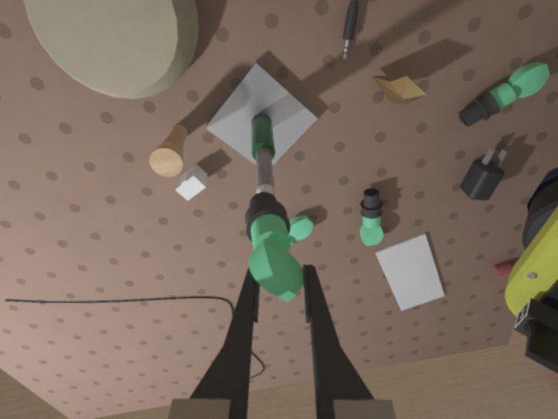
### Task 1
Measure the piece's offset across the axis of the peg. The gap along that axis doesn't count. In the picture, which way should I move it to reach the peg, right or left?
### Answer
right

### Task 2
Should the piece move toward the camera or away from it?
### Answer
away

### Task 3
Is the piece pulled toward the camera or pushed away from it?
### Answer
pulled

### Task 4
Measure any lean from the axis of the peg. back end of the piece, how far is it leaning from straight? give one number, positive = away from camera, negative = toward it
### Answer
-4°

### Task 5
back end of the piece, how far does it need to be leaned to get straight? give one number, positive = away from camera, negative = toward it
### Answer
+4°

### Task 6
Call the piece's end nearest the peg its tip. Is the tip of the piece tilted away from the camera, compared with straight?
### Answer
Yes

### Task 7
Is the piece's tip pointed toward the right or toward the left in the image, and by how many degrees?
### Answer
Toward the left, 5°

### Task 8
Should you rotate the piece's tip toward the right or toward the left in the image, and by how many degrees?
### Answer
Toward the right, 5°
